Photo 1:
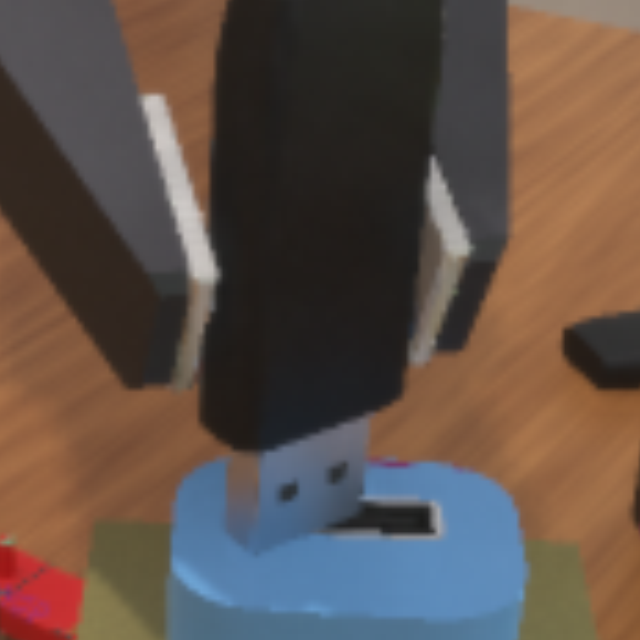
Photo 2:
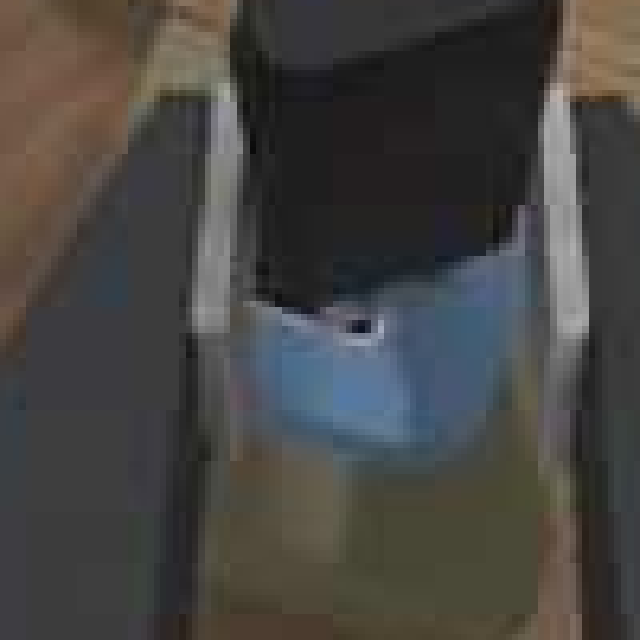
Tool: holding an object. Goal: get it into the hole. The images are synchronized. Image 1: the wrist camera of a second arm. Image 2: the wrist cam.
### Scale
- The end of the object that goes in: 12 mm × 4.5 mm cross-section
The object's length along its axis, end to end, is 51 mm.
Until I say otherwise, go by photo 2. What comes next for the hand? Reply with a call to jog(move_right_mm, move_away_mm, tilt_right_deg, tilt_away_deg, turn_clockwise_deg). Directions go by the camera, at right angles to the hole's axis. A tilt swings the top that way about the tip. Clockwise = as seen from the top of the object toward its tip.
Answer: jog(-6.5, 0.4, 0, -3, 37)
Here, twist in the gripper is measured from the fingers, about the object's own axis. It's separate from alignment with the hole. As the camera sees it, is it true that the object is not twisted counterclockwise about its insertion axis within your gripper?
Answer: No
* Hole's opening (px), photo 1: (362, 517)
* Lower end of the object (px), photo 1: (292, 523)
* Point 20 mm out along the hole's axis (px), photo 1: (379, 315)
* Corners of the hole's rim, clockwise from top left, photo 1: (291, 498), (432, 505), (435, 536), (291, 529)
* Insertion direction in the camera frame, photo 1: [0.04, 0.84, 0.54]
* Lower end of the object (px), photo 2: (387, 285)
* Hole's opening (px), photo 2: (304, 285)
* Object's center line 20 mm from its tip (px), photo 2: (390, 194)
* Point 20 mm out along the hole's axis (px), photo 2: (294, 208)
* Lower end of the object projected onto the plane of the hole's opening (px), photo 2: (387, 286)
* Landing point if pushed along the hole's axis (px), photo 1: (292, 526)
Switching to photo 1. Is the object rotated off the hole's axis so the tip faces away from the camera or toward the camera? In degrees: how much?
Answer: 3 degrees away
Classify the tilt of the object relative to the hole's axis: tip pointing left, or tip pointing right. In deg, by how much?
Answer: 1 degree left
